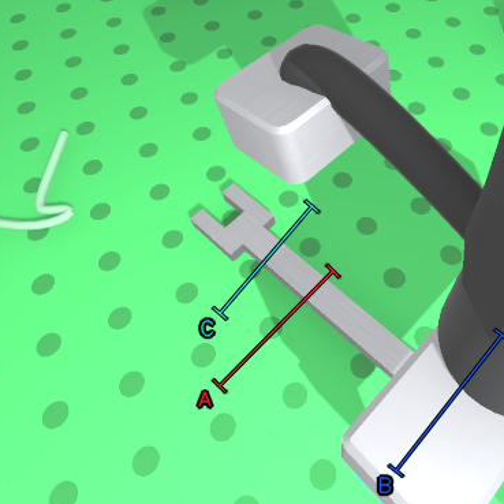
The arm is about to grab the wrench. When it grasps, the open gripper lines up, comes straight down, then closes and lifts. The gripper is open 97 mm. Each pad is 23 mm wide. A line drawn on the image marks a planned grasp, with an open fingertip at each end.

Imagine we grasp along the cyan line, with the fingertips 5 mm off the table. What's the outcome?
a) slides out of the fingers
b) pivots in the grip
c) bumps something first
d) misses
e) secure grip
e
